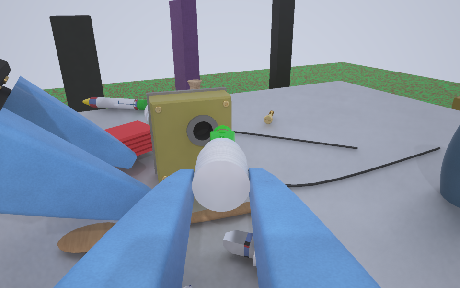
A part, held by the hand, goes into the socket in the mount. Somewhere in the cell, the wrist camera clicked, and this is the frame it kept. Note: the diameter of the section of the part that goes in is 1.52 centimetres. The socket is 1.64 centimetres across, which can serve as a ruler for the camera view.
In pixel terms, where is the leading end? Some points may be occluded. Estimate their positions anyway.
(222, 134)
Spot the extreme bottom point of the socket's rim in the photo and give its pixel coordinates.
(203, 140)
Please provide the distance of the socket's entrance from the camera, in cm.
26.0 cm
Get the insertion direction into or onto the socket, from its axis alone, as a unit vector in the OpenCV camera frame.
[-0.28, -0.36, 0.89]
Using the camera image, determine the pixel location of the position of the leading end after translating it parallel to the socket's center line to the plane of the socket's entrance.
(215, 124)
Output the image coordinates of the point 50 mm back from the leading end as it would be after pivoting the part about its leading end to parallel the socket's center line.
(243, 162)
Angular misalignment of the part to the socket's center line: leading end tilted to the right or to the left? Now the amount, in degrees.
right, 15°
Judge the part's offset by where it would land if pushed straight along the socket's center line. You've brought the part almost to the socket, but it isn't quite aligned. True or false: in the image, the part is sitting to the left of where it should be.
False
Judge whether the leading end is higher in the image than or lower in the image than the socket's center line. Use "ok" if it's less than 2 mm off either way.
higher
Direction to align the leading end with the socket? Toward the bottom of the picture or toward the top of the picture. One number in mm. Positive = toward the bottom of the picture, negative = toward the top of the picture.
4.5
